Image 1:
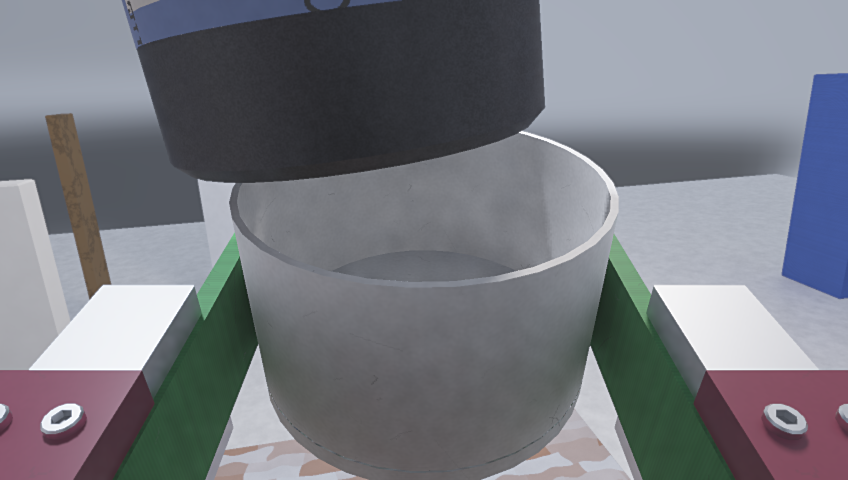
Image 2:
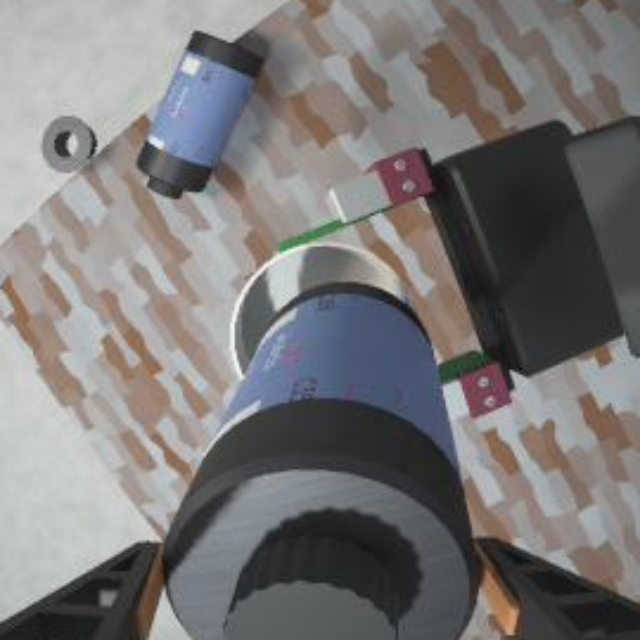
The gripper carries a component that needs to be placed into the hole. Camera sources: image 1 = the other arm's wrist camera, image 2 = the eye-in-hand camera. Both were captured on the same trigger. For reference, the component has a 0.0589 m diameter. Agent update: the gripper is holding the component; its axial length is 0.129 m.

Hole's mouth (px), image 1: (424, 178)
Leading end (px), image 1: (364, 138)
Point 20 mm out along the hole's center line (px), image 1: (424, 63)
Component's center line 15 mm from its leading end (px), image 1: (347, 43)
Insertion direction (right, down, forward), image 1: [0.00, 0.86, 0.51]
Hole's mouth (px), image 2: (326, 338)
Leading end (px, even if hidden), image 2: (347, 364)
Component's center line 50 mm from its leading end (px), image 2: (339, 432)
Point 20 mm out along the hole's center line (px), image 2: (329, 346)
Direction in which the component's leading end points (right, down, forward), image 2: [0.16, -0.41, 0.90]
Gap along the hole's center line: 8.5 mm
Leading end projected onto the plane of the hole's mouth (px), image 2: (344, 360)
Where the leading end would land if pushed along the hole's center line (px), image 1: (366, 185)

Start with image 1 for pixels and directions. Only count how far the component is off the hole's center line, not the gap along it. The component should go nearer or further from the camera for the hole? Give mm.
Further, 2.5 mm.

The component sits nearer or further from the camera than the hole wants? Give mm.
Nearer, 2.5 mm.

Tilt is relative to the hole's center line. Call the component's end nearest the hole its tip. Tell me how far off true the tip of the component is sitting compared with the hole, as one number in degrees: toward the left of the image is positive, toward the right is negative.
-7°

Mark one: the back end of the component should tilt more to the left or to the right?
right

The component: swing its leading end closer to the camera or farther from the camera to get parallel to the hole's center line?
Farther

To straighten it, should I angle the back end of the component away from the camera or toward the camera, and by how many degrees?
Toward the camera, 11 degrees

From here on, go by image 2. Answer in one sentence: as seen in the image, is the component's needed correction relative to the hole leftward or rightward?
Its needed correction is leftward.

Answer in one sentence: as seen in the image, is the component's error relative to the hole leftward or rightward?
Its error is rightward.
